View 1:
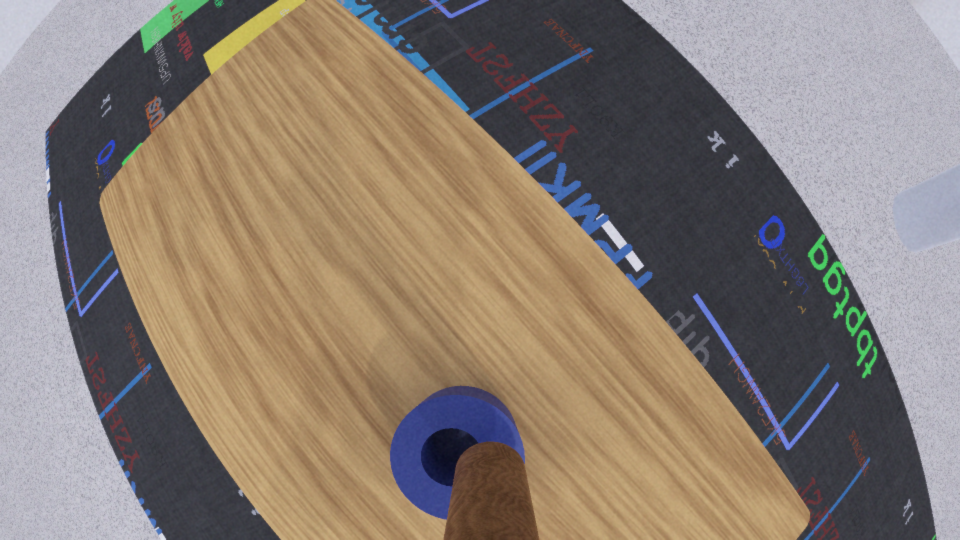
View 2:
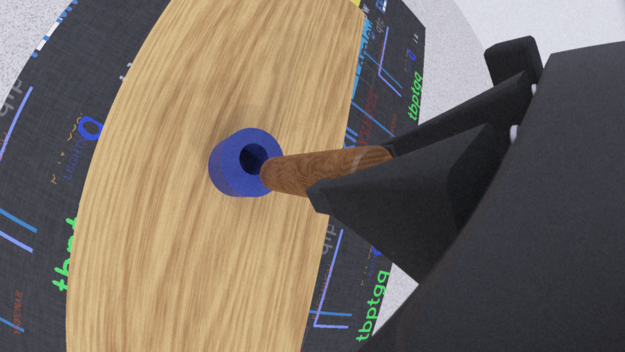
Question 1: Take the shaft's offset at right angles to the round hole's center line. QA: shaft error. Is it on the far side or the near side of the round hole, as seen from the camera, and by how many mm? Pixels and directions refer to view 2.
Far side, 5.8 mm

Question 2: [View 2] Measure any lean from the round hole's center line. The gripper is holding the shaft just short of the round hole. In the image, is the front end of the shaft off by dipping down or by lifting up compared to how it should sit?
up

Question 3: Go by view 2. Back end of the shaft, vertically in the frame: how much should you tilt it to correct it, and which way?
3.0°, up

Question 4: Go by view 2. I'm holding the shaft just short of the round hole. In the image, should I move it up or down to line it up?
up

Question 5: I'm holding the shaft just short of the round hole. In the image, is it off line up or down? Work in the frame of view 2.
down

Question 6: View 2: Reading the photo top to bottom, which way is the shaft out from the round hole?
Toward the bottom

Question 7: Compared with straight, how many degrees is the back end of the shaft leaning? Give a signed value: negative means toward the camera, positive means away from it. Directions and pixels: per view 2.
-8.9°

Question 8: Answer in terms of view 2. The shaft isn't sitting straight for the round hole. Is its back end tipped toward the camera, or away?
Toward
